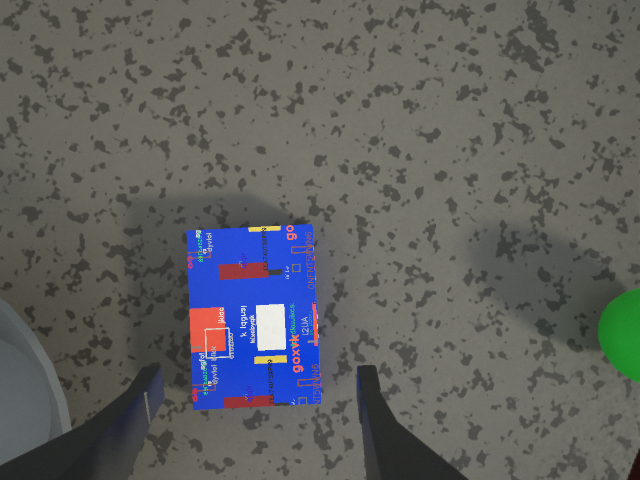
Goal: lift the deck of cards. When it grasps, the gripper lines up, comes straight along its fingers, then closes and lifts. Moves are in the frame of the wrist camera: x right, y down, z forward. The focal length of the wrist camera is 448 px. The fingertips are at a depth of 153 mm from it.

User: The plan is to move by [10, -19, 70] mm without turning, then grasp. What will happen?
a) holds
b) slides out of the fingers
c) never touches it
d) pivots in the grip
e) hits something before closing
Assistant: e

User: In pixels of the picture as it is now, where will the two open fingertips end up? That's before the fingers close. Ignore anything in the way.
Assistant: [233, 298] and [366, 297]

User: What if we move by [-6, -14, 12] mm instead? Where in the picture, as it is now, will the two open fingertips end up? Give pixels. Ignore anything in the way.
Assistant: [157, 333] and [337, 331]

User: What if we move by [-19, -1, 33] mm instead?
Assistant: [146, 353] and [305, 352]
